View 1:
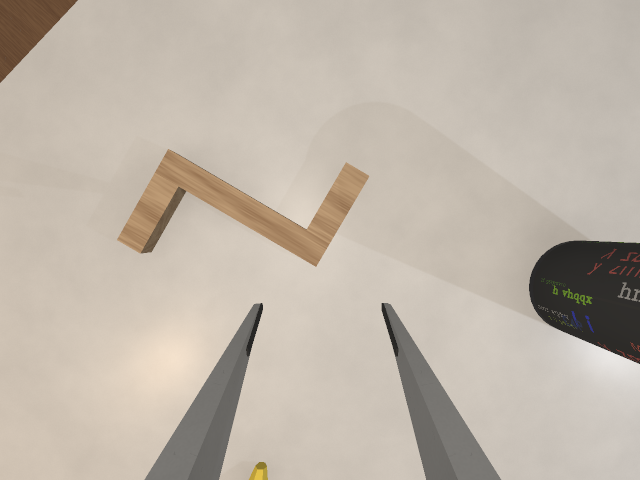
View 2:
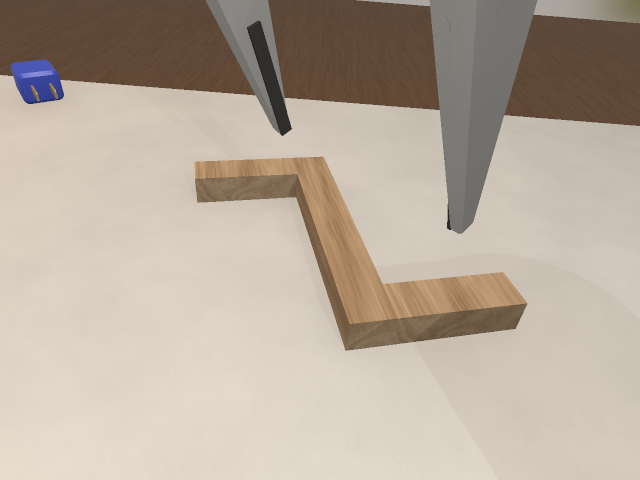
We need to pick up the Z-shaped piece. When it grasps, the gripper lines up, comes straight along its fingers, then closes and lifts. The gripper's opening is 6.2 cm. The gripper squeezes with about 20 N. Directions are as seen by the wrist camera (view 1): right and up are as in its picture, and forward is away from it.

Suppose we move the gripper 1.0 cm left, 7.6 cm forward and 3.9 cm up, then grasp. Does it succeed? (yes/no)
no
